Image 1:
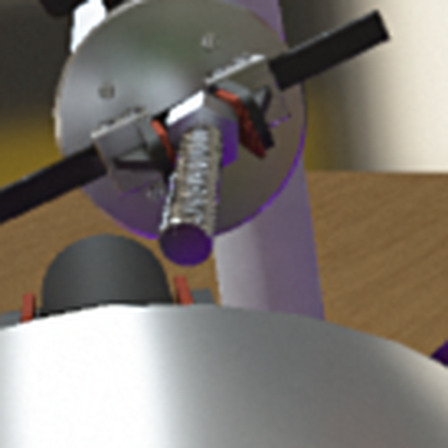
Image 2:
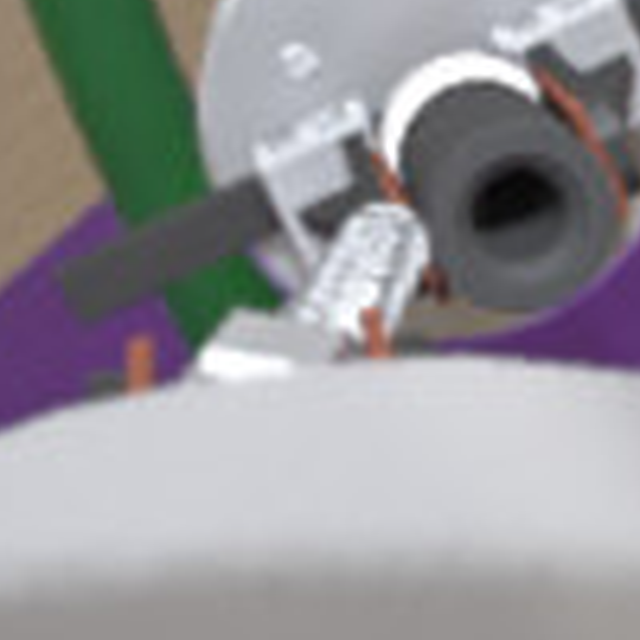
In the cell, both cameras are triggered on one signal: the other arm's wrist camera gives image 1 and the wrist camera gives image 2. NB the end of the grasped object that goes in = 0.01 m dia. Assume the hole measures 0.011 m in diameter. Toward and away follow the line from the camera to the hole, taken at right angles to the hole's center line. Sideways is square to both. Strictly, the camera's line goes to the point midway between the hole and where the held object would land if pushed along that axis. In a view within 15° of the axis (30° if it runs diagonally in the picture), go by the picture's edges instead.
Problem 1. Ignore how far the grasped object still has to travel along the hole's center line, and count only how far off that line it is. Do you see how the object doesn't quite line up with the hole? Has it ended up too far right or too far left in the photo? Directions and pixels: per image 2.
It's ended up too far left.

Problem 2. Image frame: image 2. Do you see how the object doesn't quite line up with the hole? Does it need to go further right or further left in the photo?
It needs to go further right.

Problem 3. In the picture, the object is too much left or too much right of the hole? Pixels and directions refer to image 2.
Too much left

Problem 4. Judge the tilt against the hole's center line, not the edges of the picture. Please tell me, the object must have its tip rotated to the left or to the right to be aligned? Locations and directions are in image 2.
To the left.
